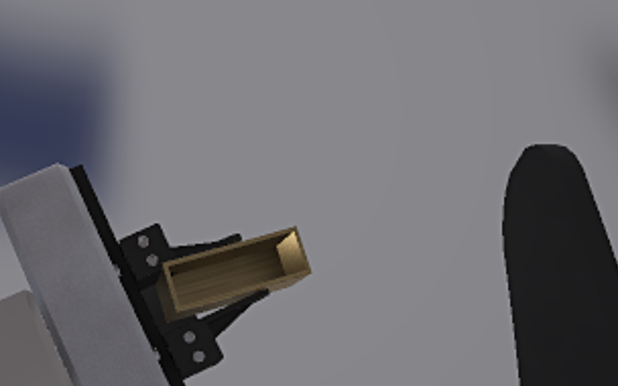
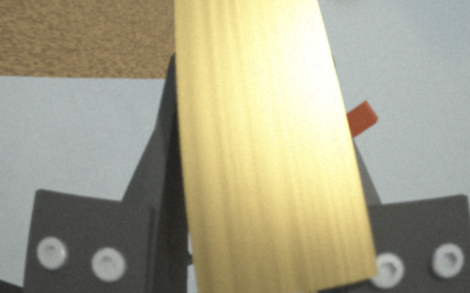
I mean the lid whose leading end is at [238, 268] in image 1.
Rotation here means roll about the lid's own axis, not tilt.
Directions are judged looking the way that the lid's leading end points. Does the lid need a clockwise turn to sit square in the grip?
yes
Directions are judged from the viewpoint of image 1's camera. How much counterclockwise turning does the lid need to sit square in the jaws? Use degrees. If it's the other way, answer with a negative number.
+8
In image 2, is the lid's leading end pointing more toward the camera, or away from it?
away
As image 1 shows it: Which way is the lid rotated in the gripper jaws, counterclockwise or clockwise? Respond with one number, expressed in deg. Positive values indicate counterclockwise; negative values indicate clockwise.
-8
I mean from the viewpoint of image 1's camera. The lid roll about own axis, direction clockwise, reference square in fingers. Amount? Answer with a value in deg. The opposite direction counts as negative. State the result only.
+8
